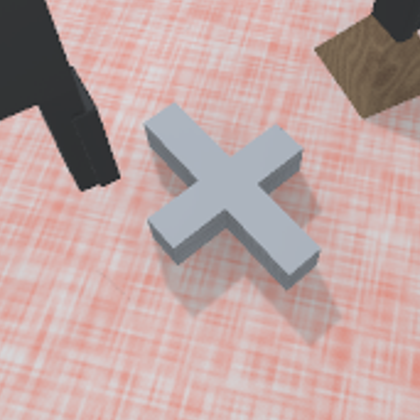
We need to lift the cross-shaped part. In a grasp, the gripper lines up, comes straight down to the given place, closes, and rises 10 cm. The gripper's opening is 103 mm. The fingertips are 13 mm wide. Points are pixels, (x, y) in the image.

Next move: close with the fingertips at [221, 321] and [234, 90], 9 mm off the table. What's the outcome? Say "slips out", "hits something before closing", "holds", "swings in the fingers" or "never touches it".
holds
